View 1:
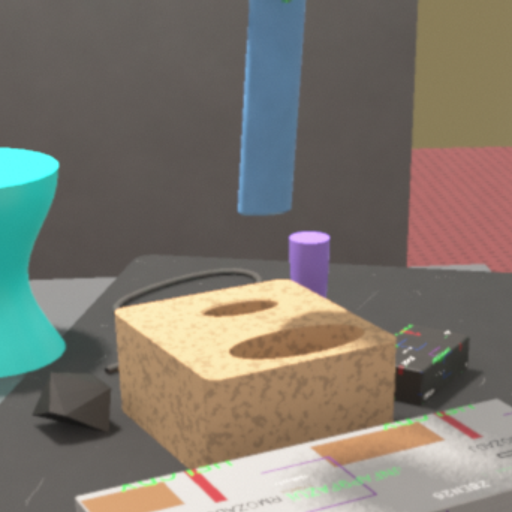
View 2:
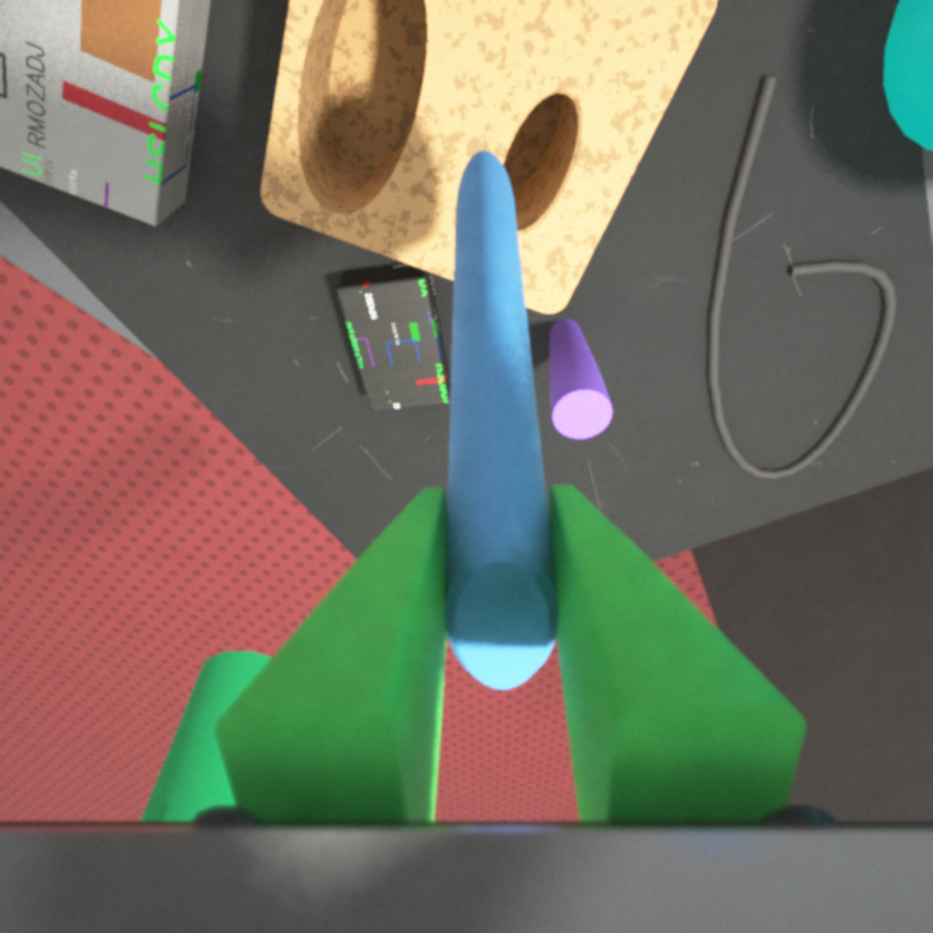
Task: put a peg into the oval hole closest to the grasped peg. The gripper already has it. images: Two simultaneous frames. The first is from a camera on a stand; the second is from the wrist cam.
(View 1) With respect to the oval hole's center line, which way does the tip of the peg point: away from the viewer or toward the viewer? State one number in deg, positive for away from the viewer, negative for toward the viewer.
-7

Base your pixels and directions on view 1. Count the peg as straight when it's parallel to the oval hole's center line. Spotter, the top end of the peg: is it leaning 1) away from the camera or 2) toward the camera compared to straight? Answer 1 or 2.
1

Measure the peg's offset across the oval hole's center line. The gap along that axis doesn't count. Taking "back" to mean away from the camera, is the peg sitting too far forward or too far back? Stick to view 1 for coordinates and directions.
too far forward

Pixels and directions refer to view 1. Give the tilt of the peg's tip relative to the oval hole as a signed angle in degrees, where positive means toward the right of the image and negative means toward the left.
-5°

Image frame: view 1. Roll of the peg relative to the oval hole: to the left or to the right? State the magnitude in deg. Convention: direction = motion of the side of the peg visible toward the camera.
Right, 23°

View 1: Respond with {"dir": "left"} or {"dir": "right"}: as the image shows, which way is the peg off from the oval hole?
{"dir": "right"}
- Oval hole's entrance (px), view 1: (241, 307)
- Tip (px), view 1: (264, 212)
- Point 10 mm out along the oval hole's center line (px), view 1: (240, 286)
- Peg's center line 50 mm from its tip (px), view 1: (272, 95)
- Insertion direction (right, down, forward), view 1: [-0.01, 0.87, 0.49]
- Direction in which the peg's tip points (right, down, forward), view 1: [-0.08, 0.92, 0.37]
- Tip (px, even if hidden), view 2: (485, 225)
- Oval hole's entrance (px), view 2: (536, 167)
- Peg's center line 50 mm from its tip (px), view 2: (490, 356)
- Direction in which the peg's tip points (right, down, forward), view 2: [0.00, -0.74, 0.67]
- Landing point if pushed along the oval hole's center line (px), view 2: (484, 170)
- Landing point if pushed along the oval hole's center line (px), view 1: (266, 313)

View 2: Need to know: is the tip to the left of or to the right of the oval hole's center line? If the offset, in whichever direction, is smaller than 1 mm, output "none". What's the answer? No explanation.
Left

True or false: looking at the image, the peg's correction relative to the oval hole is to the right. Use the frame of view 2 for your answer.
True
